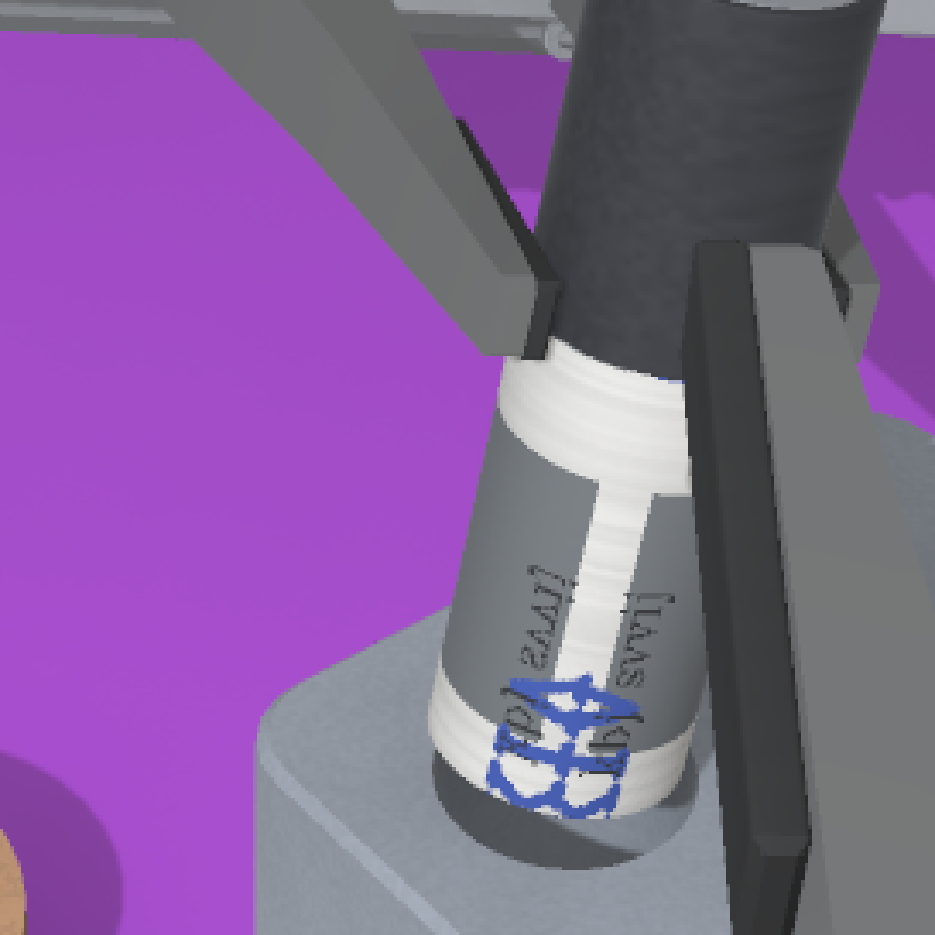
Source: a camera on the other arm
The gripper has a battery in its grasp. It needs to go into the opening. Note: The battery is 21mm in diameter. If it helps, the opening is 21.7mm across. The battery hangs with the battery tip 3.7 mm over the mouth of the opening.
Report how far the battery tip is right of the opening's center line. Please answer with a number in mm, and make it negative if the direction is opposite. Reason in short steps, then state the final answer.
Tip at x=554, y=742, opening at x=565, y=773
Gap along the axis ≈ 3.7 mm
Pushed straight in, it lands at x=551, y=775
Its miss has a component of 12.9 px left
Scale that way ≈ 12.34 px/mm
Offset = 12.9 / 12.34 = 1.0 mm
=> -1.0
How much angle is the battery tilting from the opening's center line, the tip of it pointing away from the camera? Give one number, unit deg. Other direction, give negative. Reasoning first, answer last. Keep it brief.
If it were straight, the battery would be seen about 46° from end-on
It's seen about 56° from end-on
Its top leans 56 - 46 = 10° away from the camera, so its tip points toward the camera
=> -10
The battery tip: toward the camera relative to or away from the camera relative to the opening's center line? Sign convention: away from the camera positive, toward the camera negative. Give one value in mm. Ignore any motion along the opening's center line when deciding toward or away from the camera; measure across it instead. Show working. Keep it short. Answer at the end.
Tip at x=554, y=742, opening at x=565, y=773
Gap along the axis ≈ 3.7 mm
Pushed straight in, it lands at x=551, y=775
Its miss has a component of 3.1 px toward the camera
Scale that way ≈ 8.62 px/mm
Offset = 3.1 / 8.62 = 0.4 mm
=> -0.4
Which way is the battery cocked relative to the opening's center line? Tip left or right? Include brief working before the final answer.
Tip at x=554, y=742
50 mm back along its center line: x=686, y=196
If it were straight, that would be at x=591, y=241
The difference has a component of 92.2 px right
At about 13.76 px/mm, that's 92.2 / 13.76 = 6.7 mm
Its top leans asin(6.7 / 50) = 8° that way, so its tip points left
=> left
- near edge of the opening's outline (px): x=557, y=868
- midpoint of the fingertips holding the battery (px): x=688, y=327
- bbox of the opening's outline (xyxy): [432, 682, 698, 869]
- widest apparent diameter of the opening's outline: 266 px
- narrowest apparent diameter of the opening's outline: 185 px
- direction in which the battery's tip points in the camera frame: [-0.16, 0.86, 0.49]
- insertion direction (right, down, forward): [-0.01, 0.79, 0.62]
